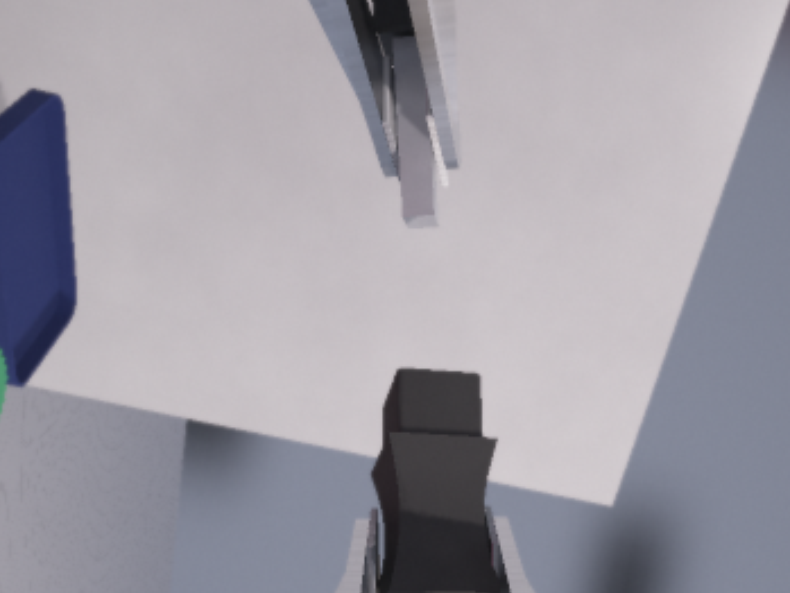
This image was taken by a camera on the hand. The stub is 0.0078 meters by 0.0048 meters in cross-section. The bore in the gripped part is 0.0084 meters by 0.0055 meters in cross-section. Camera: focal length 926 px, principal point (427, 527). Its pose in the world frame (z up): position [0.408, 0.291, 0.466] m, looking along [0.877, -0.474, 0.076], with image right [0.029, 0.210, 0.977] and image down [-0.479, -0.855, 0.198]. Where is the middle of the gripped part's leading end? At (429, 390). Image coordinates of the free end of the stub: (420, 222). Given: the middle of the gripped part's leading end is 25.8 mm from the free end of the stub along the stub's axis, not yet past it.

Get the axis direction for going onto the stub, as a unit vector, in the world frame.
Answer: [0.40, 0.88, -0.26]
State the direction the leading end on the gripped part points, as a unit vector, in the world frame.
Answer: [0.69, 0.70, -0.18]
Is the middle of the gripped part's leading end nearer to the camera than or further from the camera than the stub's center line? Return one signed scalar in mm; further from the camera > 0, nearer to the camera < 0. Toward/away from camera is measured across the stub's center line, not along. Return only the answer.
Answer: -0.2
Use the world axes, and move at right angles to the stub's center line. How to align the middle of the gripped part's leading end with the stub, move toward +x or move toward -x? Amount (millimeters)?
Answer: +x, 0.2 mm
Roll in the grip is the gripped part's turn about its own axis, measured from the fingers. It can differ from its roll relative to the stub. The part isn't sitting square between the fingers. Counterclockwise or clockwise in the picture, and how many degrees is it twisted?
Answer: Clockwise, 11°
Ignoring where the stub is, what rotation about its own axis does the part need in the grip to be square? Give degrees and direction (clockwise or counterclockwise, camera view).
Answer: 11° counterclockwise
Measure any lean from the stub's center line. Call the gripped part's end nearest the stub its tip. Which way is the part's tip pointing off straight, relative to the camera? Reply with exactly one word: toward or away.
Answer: away
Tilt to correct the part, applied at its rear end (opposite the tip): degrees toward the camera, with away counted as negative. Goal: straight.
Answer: -20°
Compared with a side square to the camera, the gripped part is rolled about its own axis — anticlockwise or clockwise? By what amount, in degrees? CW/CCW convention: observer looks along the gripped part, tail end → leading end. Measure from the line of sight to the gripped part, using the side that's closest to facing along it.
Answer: Clockwise, 12 degrees
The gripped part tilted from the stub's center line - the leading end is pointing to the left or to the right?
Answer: Right
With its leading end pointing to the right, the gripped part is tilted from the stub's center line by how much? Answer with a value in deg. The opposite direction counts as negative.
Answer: 2
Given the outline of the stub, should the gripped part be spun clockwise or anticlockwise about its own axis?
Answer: Anticlockwise
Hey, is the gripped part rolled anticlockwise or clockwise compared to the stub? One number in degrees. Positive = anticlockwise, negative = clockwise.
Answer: -17
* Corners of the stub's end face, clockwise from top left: (402, 217), (434, 214), (438, 226), (408, 229)
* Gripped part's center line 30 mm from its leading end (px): (432, 578)
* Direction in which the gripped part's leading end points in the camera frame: [-0.01, -0.96, 0.26]
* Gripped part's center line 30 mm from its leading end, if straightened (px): (439, 580)
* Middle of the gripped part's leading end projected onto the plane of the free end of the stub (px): (420, 221)
